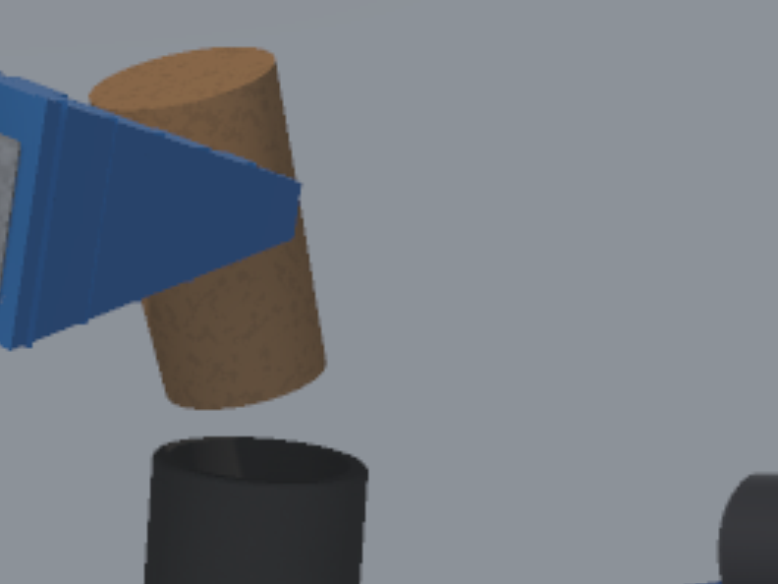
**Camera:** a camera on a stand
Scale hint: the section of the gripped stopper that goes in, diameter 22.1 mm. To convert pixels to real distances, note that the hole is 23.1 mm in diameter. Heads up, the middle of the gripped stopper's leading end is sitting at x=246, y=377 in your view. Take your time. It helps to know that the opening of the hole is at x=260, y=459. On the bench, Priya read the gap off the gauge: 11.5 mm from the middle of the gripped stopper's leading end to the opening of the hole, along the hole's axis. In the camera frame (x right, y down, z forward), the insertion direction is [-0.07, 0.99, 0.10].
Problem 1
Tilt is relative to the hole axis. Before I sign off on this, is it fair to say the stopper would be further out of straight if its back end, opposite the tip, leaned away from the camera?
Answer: No

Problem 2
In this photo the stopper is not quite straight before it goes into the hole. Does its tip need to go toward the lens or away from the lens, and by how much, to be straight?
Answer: Toward the lens, 9°

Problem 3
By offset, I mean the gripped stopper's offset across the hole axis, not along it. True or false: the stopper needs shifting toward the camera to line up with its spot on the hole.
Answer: False

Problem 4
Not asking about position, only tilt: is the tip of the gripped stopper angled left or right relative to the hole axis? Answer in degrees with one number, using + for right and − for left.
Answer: 15

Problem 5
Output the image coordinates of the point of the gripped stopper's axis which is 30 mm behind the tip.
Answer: x=197, y=151

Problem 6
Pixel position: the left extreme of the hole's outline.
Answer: x=169, y=452

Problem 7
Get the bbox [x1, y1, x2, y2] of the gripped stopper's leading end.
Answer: [166, 346, 326, 409]

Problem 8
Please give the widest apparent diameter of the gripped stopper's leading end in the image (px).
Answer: 162 px

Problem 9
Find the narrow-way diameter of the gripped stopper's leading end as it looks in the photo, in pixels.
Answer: 54 px

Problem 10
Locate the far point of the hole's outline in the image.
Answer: x=261, y=440

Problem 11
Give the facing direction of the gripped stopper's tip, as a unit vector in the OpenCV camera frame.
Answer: [0.21, 0.95, 0.23]

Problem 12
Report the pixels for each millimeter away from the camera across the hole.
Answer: 1.7

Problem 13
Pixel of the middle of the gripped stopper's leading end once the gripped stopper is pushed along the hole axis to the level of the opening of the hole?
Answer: x=239, y=468

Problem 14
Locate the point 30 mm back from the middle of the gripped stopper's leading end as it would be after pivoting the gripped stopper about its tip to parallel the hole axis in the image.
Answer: x=262, y=139

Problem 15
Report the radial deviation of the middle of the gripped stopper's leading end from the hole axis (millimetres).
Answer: 7 mm
